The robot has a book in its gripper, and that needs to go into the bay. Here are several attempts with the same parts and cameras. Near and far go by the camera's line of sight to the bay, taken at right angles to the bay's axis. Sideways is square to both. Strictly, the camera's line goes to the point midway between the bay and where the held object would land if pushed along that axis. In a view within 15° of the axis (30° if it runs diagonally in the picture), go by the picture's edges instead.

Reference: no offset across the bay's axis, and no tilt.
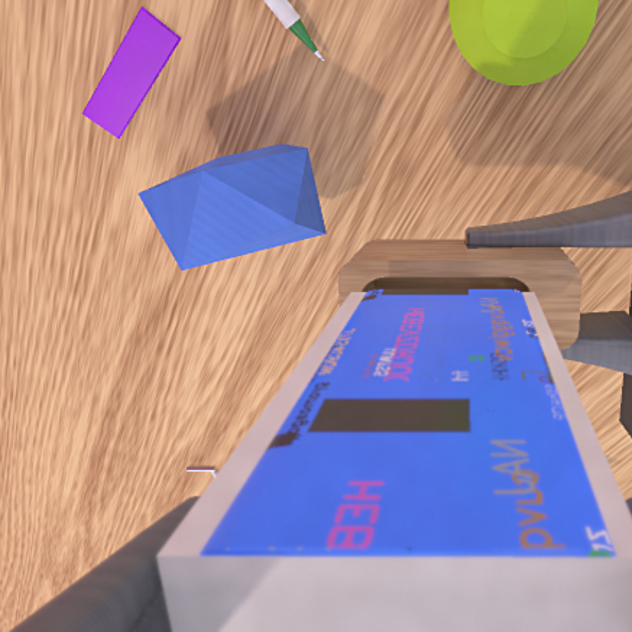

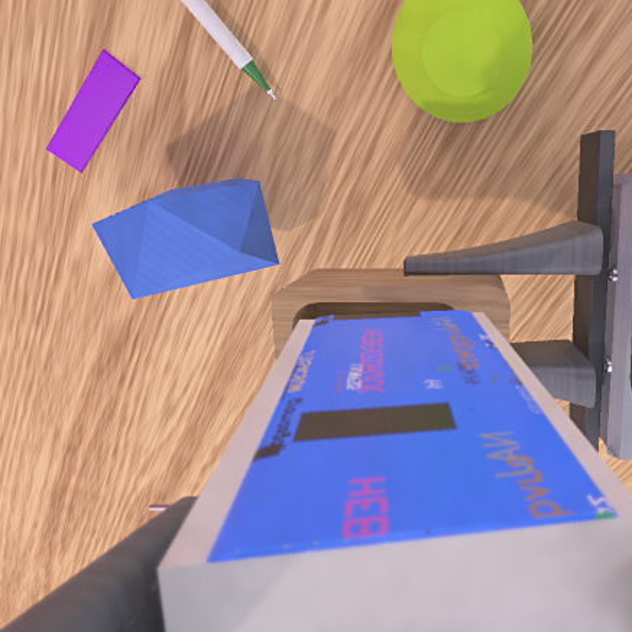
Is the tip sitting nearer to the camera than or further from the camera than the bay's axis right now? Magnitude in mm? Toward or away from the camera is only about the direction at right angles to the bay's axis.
4.2 mm nearer
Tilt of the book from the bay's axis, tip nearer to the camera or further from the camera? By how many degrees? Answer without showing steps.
5 degrees further
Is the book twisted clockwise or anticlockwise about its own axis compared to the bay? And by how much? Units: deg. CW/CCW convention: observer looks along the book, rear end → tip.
0 degrees
